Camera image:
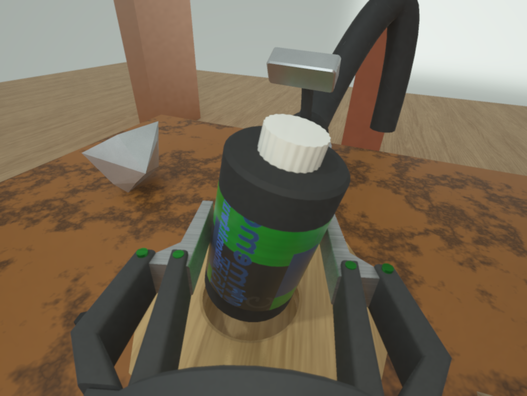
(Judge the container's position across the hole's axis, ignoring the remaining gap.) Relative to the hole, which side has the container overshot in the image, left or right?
Left
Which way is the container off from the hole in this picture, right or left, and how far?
Left, 1.6 mm
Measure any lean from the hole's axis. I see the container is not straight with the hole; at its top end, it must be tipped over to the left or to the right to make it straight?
It must be tipped to the left.
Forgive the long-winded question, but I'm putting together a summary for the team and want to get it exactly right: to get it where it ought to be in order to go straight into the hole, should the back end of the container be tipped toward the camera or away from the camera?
Away
